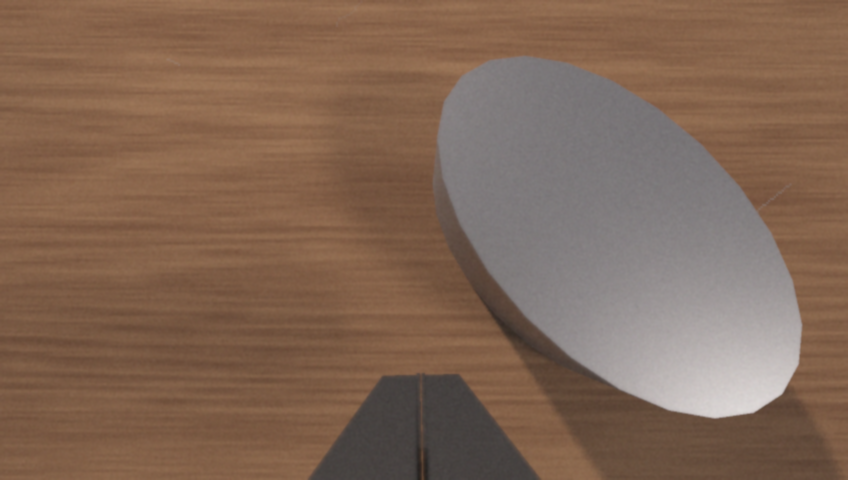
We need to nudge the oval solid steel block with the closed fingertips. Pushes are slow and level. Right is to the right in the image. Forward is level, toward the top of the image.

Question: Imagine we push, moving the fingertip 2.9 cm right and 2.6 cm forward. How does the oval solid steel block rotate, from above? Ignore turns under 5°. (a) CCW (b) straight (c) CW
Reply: b

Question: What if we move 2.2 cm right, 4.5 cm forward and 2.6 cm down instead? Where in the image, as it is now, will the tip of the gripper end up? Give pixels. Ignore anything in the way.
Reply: [510, 188]

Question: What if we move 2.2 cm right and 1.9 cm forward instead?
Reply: [536, 291]

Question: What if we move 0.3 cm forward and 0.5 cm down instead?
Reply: [421, 372]

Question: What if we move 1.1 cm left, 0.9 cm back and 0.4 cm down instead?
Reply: [366, 438]

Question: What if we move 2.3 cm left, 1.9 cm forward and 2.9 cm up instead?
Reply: [252, 279]

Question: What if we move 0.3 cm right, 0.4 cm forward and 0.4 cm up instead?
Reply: [440, 372]

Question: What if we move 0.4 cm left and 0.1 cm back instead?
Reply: [402, 395]
